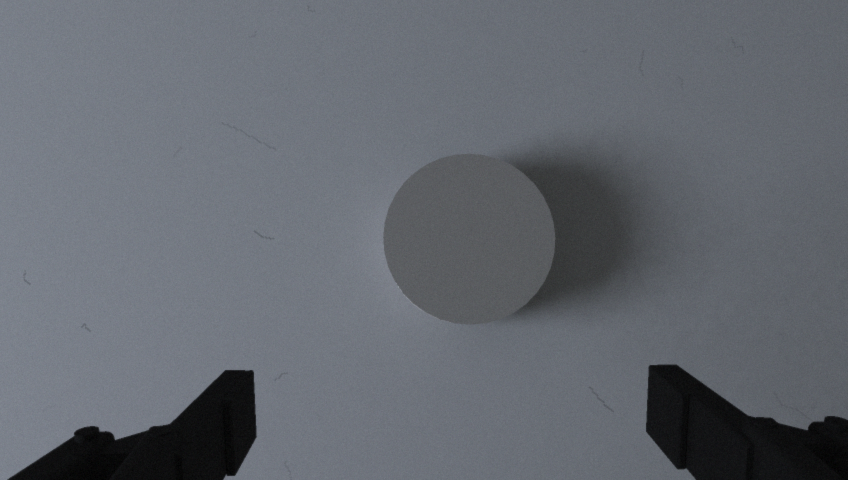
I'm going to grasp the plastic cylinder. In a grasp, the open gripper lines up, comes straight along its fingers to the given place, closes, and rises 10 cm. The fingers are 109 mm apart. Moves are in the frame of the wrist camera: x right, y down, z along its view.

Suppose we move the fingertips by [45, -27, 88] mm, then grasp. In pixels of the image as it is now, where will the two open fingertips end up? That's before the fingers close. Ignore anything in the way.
[420, 283] and [680, 280]

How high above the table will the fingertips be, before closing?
15 mm

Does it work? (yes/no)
no

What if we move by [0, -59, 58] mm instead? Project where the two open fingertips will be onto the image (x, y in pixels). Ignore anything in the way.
[297, 203] and [591, 200]

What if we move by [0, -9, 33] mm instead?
[282, 349] and [611, 345]

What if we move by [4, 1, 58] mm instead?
[307, 366] and [602, 362]

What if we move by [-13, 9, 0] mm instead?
[207, 437] and [599, 432]
